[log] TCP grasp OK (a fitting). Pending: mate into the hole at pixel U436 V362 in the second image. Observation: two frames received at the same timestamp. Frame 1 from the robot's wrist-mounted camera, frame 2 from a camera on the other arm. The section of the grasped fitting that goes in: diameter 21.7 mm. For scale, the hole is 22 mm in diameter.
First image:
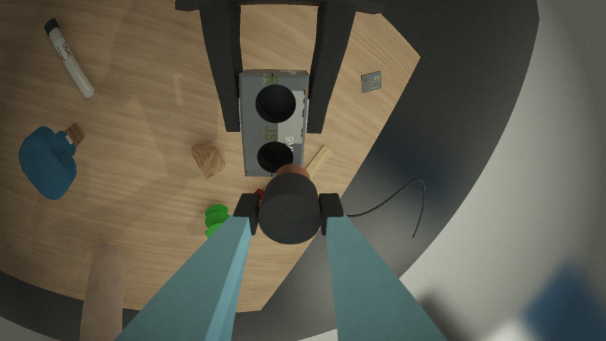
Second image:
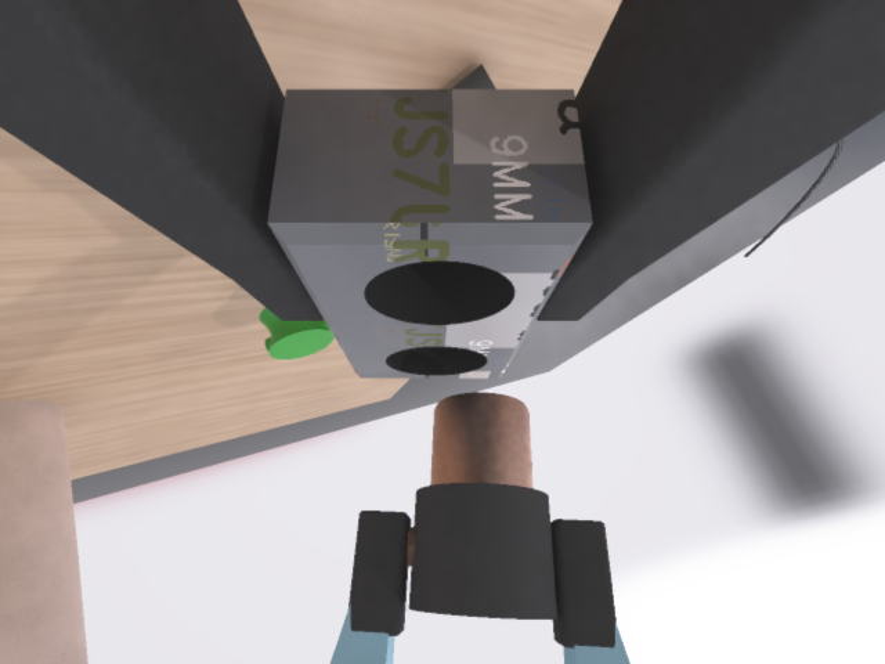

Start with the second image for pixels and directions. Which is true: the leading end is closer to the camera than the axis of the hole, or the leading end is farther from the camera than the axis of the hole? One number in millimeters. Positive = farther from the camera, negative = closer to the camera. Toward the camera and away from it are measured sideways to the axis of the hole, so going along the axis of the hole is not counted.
11
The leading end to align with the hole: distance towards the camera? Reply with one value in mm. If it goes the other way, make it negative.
11
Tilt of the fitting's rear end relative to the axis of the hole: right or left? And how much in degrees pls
2° left
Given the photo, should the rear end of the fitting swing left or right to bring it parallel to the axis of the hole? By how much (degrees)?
2° right
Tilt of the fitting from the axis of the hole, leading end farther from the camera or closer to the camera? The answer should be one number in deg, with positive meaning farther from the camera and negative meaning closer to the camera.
9
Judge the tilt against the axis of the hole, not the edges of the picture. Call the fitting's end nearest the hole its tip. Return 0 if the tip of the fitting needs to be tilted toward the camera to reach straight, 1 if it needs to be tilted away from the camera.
0
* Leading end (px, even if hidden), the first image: (292, 180)
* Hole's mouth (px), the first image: (275, 157)
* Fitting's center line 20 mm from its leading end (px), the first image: (290, 197)
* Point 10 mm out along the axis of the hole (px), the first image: (274, 166)
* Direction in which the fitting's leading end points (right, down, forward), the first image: [0.00, -0.41, 0.91]
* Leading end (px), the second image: (480, 408)
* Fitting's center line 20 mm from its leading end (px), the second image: (481, 499)
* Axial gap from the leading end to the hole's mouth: 8 mm
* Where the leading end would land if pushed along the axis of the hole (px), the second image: (479, 374)
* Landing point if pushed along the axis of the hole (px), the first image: (291, 172)
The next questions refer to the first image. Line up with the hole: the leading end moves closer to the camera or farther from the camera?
Closer
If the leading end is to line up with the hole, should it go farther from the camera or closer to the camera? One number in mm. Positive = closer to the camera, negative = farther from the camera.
10
